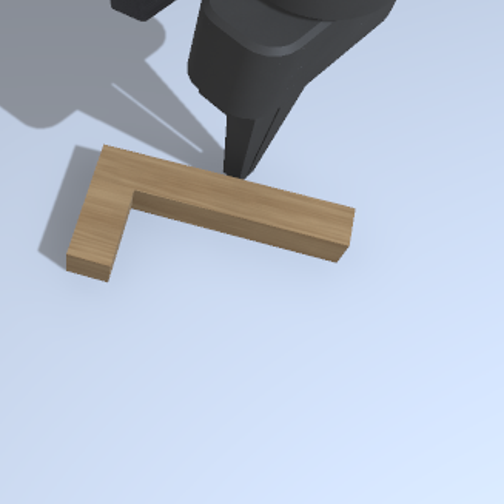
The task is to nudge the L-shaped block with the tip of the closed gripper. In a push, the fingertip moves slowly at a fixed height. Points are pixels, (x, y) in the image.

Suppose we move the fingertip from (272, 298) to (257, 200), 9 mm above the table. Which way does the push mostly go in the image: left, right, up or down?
up

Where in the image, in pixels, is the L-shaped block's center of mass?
(188, 209)

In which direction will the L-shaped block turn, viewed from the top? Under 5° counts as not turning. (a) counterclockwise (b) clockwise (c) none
a
